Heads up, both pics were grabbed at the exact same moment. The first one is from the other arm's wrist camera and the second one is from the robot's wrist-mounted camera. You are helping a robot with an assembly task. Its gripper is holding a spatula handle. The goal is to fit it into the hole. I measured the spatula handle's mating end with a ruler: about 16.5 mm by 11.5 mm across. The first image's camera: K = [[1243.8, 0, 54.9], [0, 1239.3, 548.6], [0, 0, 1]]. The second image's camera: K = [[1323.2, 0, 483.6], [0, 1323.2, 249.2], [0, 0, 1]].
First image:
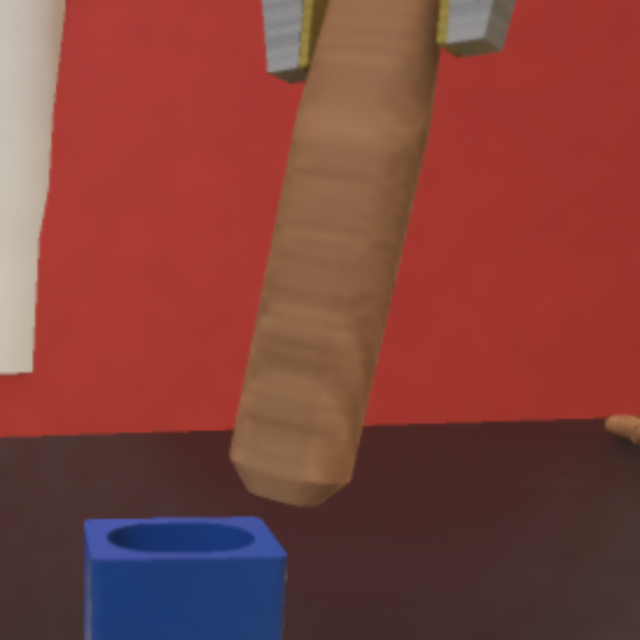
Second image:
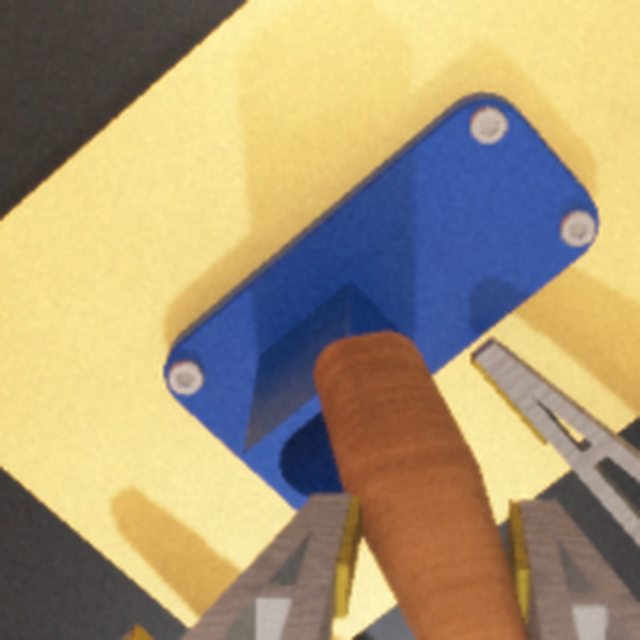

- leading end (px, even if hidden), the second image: [365, 362]
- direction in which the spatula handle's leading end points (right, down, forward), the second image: [-0.21, -0.24, 0.95]
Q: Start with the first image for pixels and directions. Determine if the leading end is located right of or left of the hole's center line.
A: right
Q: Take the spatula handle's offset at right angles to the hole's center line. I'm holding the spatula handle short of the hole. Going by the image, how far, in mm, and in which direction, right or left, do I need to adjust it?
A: 13 mm, left
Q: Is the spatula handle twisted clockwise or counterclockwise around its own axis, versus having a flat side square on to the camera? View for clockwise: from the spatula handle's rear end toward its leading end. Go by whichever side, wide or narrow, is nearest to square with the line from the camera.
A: clockwise
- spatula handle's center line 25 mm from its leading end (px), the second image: [388, 420]
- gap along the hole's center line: 3 mm
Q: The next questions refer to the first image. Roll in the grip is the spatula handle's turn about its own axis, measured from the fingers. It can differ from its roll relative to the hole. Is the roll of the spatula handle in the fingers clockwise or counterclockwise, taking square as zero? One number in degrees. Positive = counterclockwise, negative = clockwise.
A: 8
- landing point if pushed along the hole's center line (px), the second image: [364, 354]
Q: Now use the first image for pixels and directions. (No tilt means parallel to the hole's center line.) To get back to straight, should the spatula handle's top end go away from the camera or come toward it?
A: Toward
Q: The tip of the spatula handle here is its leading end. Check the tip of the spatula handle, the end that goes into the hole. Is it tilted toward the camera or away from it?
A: Toward the camera
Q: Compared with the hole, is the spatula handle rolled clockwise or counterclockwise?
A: clockwise
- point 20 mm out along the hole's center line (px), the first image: [183, 380]
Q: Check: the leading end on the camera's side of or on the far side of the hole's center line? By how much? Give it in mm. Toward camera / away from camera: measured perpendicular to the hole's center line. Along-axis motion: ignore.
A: 12 mm to the far side
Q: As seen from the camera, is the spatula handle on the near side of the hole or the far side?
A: far
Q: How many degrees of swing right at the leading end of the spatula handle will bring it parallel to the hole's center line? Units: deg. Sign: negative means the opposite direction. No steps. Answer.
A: 9
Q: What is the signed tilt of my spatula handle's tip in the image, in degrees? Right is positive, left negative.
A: -9°
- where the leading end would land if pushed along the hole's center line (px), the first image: [282, 516]
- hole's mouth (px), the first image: [180, 537]
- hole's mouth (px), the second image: [334, 452]
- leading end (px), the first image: [282, 496]
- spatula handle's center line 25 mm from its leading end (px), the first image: [322, 310]
